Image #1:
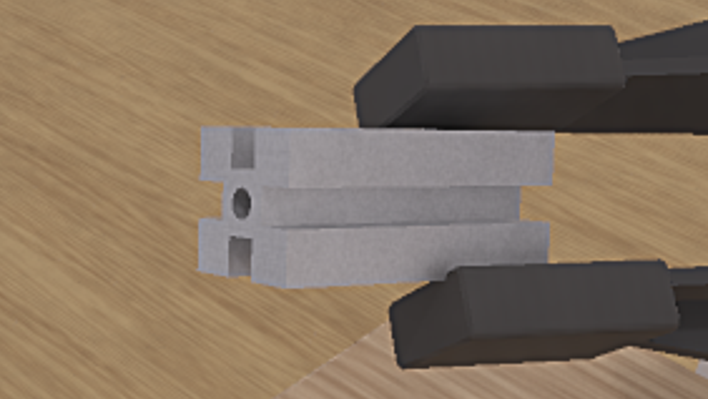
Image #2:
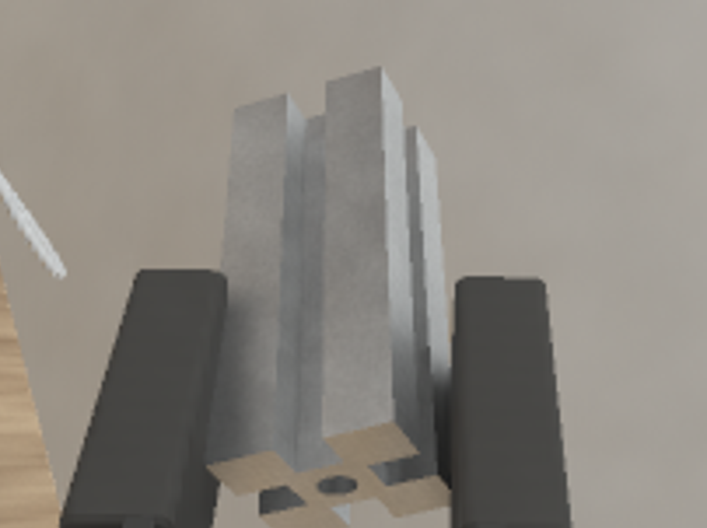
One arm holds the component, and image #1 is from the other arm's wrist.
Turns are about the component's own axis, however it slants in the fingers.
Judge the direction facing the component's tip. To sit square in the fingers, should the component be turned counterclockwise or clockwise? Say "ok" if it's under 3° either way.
Counterclockwise

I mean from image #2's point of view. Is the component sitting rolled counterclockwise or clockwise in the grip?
Counterclockwise

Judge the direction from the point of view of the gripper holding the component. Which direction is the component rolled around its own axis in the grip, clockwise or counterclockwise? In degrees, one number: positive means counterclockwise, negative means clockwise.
+21
